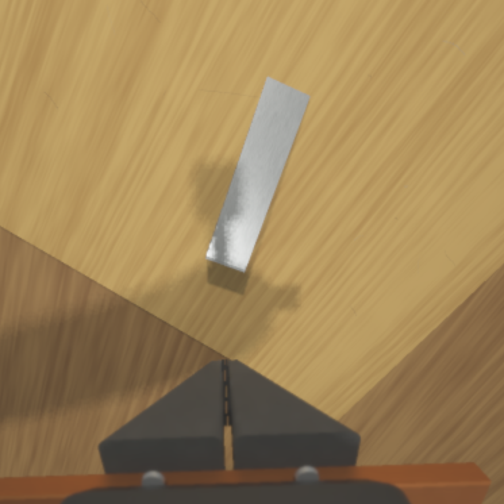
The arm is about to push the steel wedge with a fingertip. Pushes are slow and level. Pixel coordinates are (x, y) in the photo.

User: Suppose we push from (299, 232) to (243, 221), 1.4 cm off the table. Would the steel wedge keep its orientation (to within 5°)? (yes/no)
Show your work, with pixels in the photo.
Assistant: In the photo, it goes mostly left.
The center of mass is at (246, 203).
The push's line passes below the center of mass.
Pushing left, below the center of mass, turns it clockwise.
Answer: no
